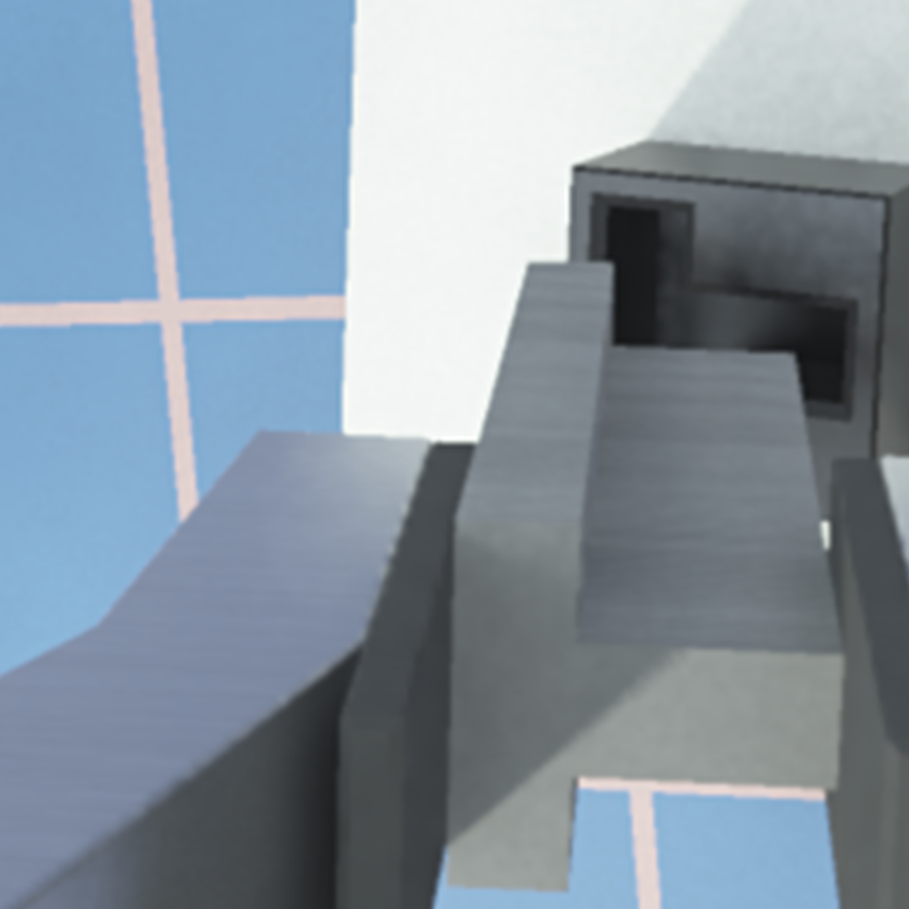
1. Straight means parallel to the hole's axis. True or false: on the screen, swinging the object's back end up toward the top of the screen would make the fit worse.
False

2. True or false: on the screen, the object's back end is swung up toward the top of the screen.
False

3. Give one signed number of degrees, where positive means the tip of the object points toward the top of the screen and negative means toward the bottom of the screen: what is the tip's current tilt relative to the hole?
3.7

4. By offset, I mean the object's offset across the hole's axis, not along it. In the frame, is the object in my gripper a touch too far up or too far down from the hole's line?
down

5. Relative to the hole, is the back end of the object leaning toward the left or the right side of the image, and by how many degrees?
Toward the right side, 17.9 degrees
